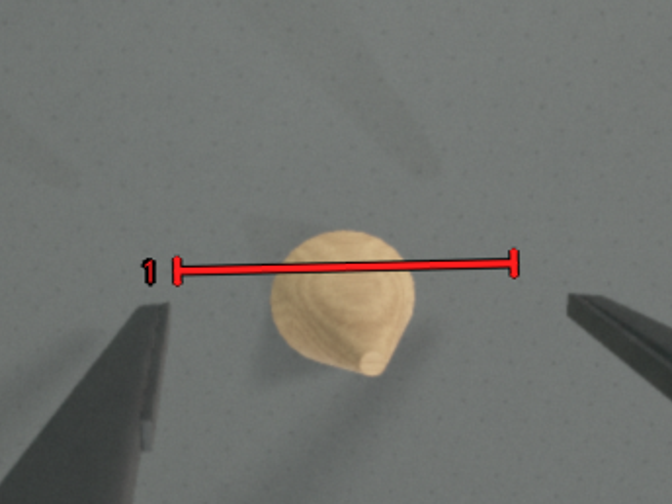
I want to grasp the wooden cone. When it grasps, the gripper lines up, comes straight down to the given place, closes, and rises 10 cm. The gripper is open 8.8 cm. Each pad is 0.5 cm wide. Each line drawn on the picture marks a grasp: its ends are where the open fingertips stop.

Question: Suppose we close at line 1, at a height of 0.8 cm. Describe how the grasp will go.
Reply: It slips out as the fingers close.
